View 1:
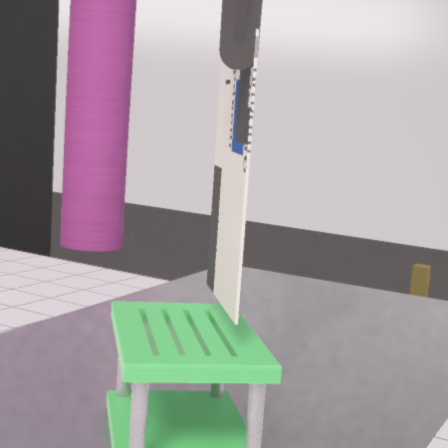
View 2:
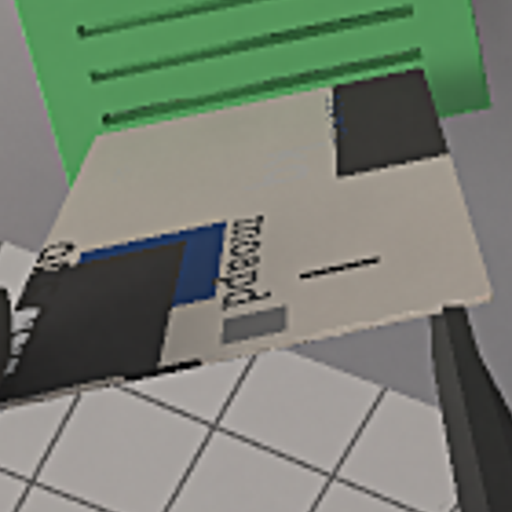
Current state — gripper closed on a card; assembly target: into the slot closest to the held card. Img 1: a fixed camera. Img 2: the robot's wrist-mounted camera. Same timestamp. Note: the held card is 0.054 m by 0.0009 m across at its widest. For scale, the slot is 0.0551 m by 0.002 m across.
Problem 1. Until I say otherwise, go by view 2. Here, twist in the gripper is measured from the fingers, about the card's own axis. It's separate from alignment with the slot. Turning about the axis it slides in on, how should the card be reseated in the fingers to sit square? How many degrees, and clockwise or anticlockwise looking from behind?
12.1 degrees clockwise
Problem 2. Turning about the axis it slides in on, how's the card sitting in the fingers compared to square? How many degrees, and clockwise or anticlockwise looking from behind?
12.1 degrees anticlockwise
